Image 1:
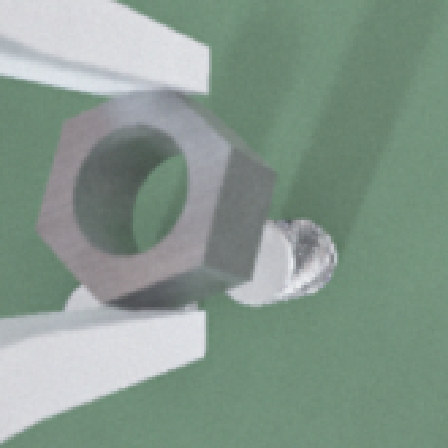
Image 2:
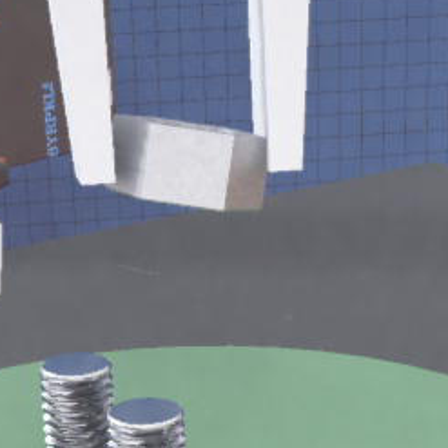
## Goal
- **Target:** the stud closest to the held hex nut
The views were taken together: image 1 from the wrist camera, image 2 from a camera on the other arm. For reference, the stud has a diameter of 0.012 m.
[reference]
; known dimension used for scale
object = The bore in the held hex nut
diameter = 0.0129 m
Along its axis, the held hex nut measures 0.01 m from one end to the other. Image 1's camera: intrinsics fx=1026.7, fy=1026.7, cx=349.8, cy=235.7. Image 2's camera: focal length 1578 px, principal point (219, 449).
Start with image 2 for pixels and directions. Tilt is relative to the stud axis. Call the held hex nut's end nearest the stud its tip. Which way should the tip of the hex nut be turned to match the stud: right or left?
Right
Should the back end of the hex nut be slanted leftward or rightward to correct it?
It should be slanted leftward.
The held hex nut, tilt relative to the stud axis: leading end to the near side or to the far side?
Near side
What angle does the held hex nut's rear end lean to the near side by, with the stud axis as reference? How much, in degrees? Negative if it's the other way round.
-9
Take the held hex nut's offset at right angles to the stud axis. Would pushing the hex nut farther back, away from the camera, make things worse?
No
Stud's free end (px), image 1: (251, 262)
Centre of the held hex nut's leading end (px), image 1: (185, 212)
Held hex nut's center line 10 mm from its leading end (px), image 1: (130, 190)
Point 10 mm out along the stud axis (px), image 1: (224, 265)
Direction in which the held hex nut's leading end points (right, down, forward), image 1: [0.37, 0.19, 0.91]
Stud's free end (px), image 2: (145, 411)
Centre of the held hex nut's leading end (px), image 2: (182, 199)
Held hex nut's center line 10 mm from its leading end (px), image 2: (192, 127)
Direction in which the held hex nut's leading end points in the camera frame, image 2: [-0.15, 0.96, 0.24]
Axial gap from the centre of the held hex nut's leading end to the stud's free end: 33.2 mm
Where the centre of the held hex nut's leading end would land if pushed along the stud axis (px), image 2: (191, 418)
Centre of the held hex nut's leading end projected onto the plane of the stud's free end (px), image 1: (285, 216)
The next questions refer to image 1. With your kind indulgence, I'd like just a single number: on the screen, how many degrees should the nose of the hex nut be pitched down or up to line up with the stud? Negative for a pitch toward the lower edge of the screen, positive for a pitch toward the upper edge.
+12°
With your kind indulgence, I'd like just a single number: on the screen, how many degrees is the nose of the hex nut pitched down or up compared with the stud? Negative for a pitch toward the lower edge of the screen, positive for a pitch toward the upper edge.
-12°
